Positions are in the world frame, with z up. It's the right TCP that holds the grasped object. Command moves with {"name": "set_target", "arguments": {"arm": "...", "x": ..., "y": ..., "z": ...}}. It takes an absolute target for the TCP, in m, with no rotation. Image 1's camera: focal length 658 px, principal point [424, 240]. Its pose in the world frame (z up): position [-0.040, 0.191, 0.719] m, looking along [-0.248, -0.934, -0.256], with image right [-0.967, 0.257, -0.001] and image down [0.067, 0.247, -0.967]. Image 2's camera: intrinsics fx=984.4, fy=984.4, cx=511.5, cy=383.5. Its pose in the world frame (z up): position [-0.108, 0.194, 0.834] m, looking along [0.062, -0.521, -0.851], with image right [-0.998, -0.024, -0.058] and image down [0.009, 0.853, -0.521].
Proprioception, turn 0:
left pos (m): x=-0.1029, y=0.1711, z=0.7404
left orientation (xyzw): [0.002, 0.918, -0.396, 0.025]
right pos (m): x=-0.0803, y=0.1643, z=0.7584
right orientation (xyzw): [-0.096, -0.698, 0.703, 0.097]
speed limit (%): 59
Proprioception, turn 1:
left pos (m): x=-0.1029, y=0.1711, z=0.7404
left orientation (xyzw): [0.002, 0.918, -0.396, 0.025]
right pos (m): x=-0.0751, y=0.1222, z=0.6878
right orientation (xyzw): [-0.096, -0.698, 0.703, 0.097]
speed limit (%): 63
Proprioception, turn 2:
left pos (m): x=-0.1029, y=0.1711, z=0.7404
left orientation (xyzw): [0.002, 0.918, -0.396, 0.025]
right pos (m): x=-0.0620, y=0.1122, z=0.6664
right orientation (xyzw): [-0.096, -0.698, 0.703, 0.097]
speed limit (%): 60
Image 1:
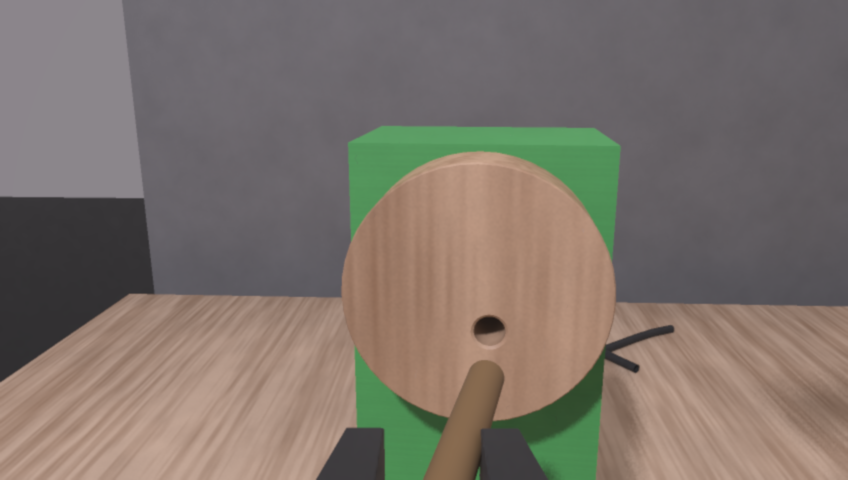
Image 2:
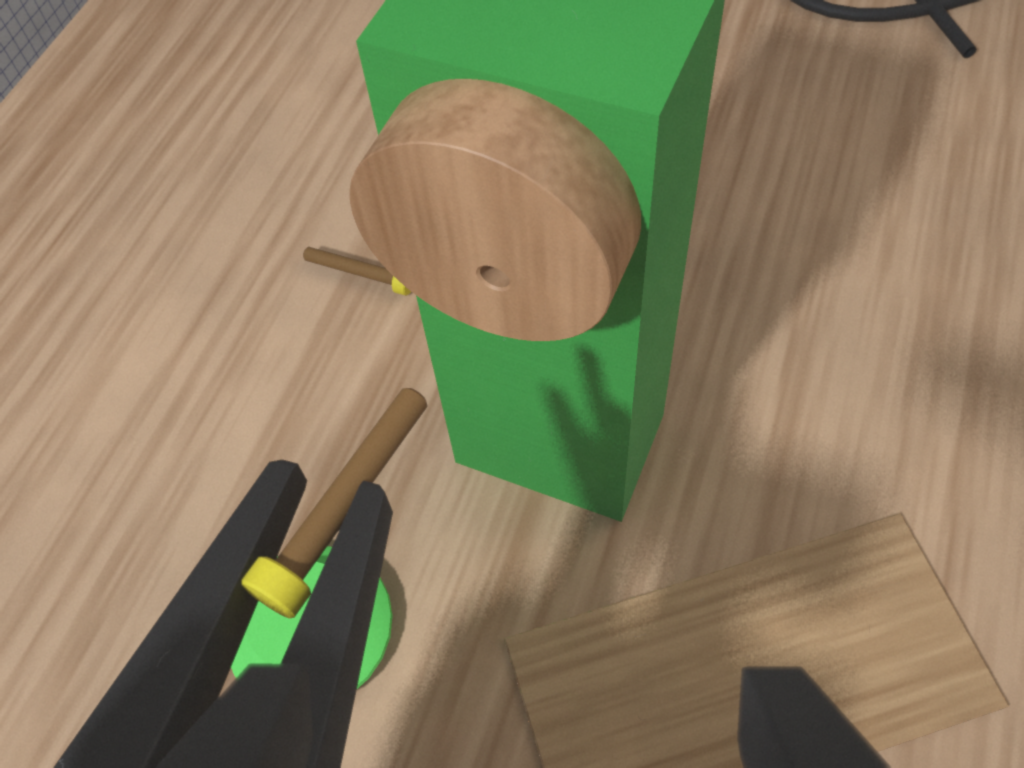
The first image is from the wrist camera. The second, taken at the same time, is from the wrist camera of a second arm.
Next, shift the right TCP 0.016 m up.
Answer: {"name": "set_target", "arguments": {"arm": "right", "x": -0.0620, "y": 0.1122, "z": 0.6824}}
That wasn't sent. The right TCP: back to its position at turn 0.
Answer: {"name": "set_target", "arguments": {"arm": "right", "x": -0.0803, "y": 0.1643, "z": 0.7584}}
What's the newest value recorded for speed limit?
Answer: 60%
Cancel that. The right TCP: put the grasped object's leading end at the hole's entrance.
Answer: {"name": "set_target", "arguments": {"arm": "right", "x": -0.0756, "y": 0.0773, "z": 0.6586}}
